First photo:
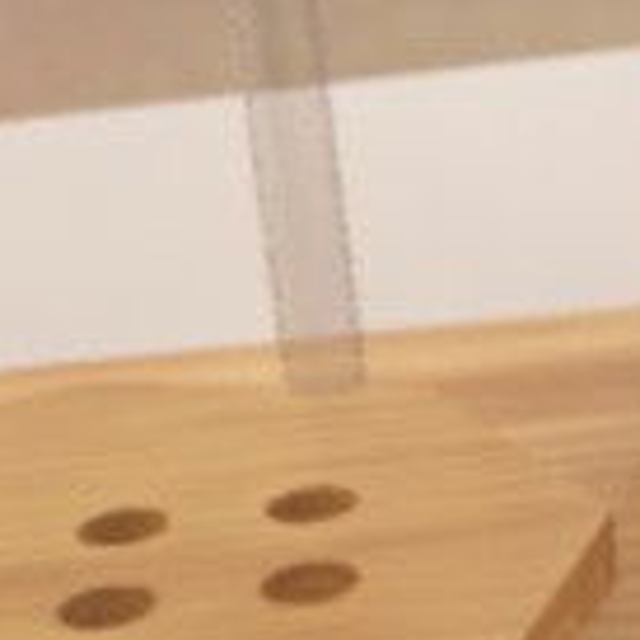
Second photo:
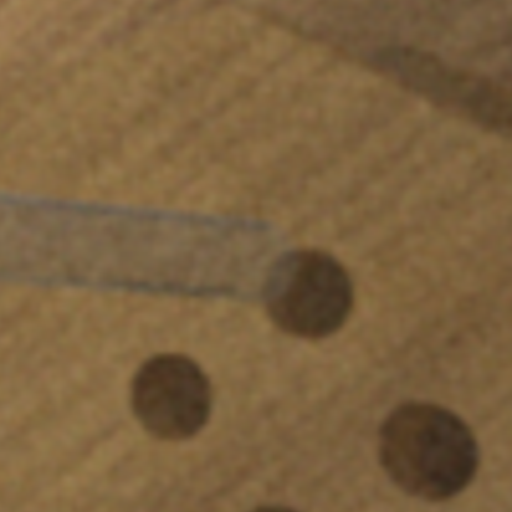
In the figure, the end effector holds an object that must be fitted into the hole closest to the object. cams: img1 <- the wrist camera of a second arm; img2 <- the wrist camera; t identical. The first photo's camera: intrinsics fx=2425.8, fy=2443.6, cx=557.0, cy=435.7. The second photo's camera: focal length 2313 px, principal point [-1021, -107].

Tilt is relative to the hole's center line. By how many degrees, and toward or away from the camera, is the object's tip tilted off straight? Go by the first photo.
3 degrees, away from the camera.
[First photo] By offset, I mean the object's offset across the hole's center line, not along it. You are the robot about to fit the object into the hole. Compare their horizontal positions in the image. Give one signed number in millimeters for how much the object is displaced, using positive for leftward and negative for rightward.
-2.8 mm
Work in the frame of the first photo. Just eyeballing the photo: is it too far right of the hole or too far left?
It's too far right.
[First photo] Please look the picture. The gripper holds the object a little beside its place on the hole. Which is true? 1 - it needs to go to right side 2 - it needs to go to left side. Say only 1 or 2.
2
